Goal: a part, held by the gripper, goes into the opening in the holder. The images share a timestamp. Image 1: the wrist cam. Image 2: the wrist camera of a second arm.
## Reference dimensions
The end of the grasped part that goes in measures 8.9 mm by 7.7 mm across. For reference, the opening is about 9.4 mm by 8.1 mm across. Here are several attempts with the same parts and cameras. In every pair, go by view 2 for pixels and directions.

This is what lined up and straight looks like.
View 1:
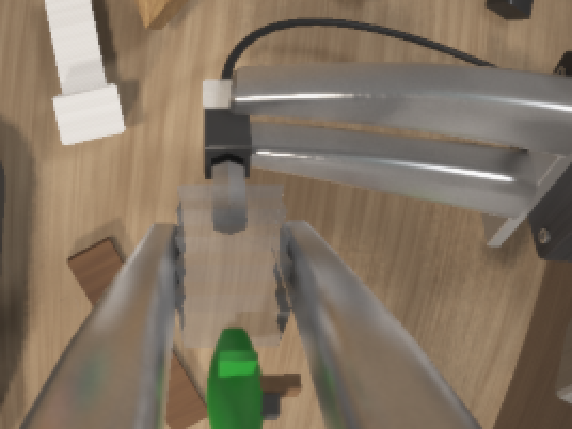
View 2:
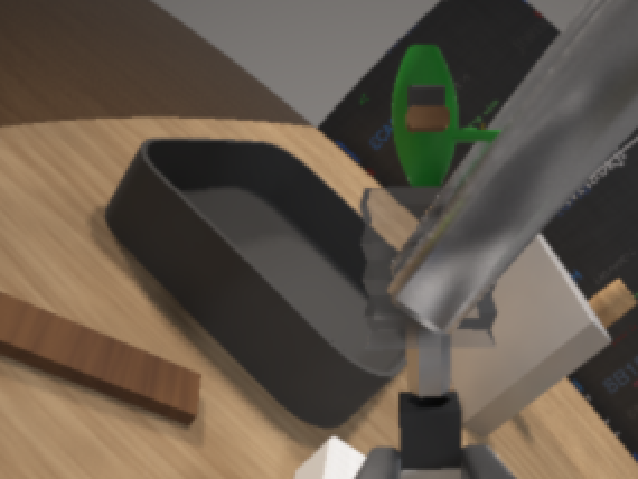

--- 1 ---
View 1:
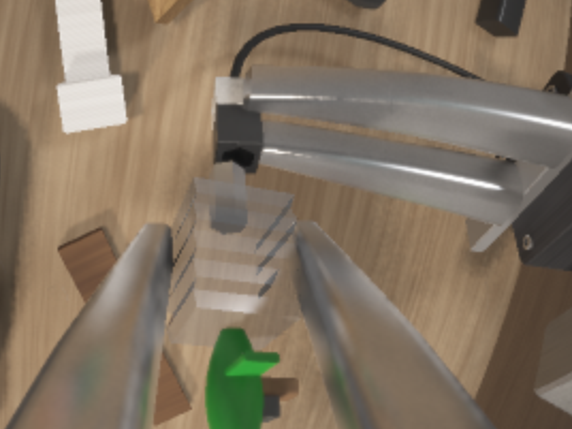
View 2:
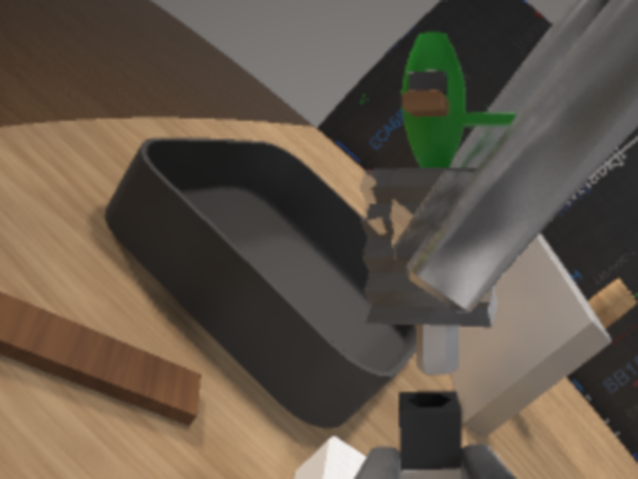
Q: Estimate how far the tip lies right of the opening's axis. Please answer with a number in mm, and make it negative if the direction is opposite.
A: 1.8

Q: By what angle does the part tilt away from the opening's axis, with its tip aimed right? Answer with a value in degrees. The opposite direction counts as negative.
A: 0

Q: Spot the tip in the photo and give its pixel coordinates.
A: (437, 369)

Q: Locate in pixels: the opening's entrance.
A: (429, 400)

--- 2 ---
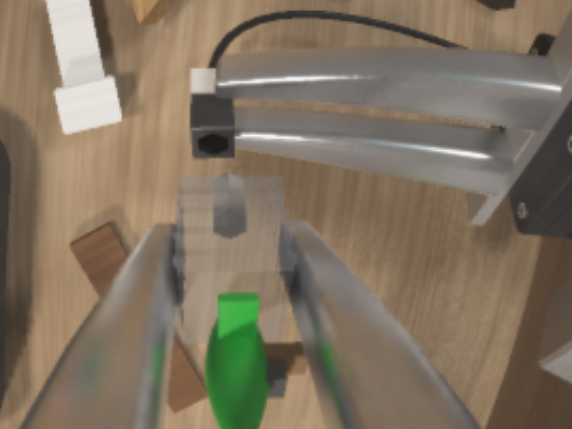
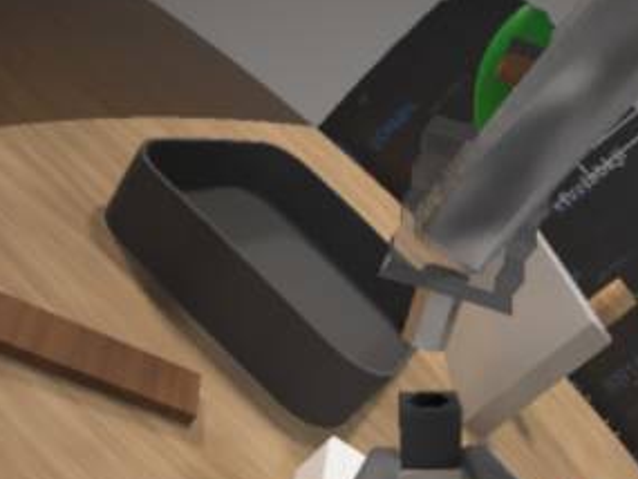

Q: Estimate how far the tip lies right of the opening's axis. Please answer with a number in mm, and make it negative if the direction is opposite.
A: -1.0

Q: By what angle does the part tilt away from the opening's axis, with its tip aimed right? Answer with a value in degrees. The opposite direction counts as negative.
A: -18

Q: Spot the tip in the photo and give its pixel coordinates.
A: (423, 344)

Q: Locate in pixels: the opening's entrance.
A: (429, 400)

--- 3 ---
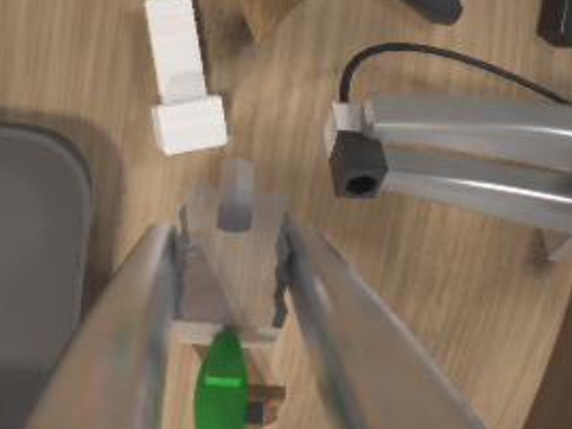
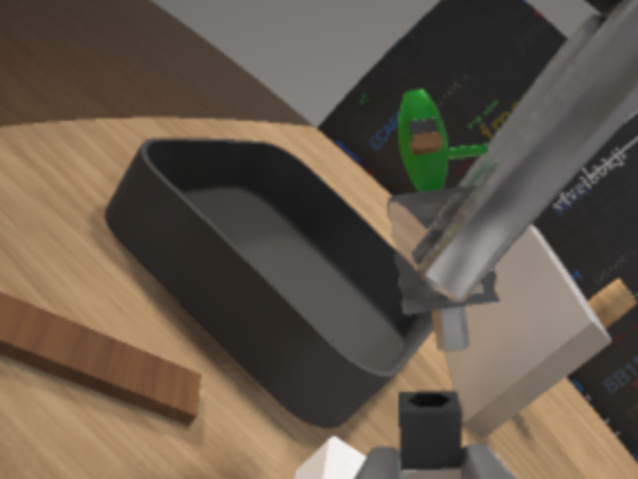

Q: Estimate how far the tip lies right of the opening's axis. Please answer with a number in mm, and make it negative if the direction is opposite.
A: 5.8

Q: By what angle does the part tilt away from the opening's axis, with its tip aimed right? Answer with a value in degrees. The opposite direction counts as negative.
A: 8

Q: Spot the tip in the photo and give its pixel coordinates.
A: (453, 348)

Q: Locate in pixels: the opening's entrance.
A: (429, 400)

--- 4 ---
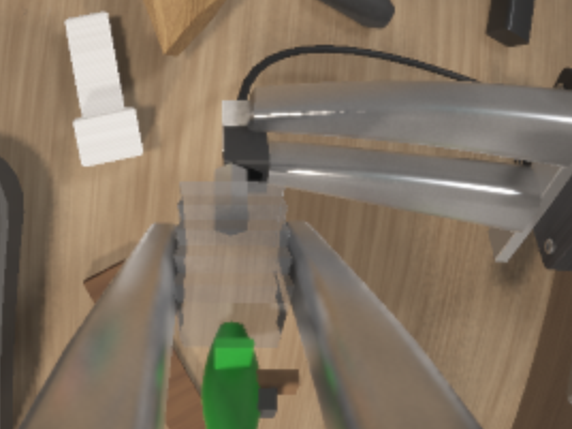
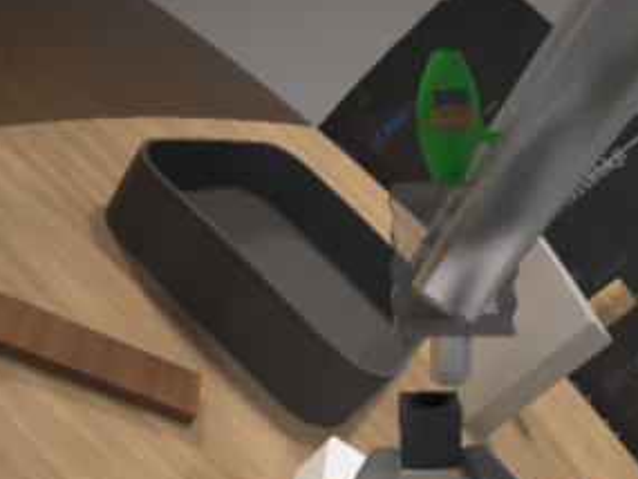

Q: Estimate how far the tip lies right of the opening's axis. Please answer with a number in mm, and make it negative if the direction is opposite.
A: 4.5

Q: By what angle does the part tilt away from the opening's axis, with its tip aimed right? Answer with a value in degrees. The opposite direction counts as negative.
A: 0

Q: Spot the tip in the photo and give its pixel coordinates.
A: (450, 380)

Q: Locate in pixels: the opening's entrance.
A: (429, 400)

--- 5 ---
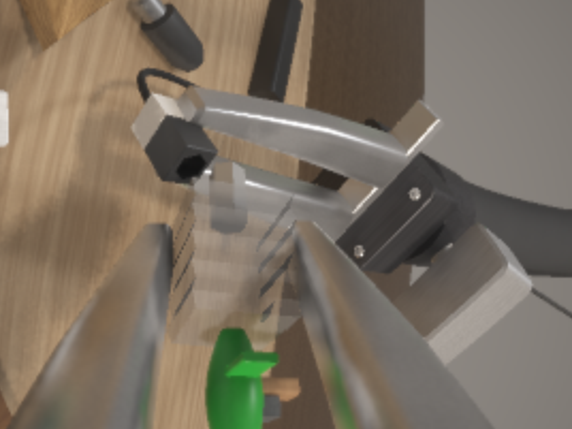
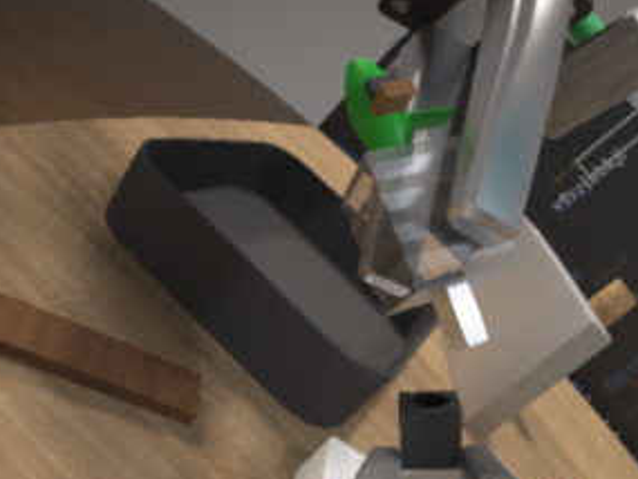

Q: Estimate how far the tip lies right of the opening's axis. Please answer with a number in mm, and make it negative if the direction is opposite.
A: 8.5

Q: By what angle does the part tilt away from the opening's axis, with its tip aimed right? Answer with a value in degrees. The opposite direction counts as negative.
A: 20

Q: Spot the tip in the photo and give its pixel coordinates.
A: (470, 347)

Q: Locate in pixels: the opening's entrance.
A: (429, 400)
